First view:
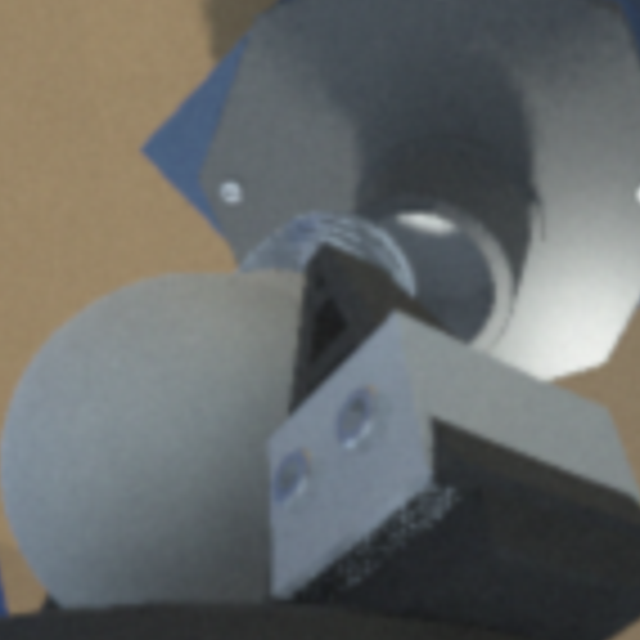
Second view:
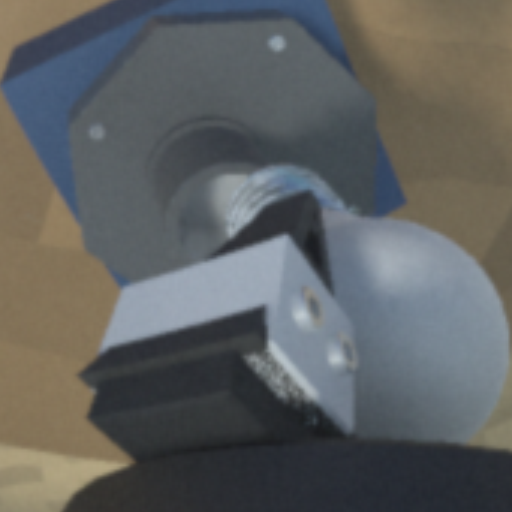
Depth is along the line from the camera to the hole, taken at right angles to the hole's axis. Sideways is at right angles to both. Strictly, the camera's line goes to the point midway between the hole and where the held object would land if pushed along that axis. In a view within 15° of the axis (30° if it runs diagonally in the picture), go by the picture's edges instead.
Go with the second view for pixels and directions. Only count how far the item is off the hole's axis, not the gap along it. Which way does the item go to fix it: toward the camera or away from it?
Away from the camera, 3.1 mm.
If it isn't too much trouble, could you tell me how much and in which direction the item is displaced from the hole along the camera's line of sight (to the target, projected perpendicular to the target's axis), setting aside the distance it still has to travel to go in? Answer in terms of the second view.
3.1 mm toward the camera
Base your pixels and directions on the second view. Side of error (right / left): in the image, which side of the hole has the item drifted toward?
Right
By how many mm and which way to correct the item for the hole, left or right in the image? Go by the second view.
10.9 mm left
